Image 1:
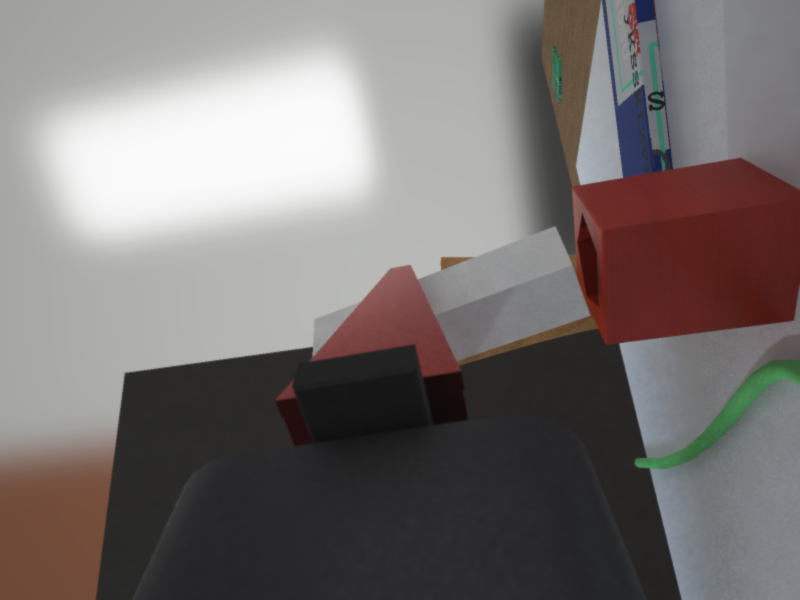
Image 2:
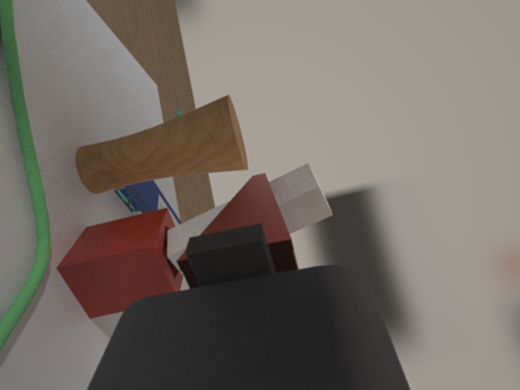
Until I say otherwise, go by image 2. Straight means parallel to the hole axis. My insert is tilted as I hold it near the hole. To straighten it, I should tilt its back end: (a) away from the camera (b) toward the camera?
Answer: a
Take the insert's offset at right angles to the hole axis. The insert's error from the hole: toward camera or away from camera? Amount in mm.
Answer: Toward camera, 3.7 mm.
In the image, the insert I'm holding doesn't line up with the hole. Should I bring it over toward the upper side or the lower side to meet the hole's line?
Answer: upper
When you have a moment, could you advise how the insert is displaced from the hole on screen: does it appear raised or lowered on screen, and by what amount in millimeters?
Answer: Lowered, 2.2 mm
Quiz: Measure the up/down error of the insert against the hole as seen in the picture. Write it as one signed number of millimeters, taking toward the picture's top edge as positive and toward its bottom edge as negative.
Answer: -2.2 mm
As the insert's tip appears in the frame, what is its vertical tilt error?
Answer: Tip tilted down
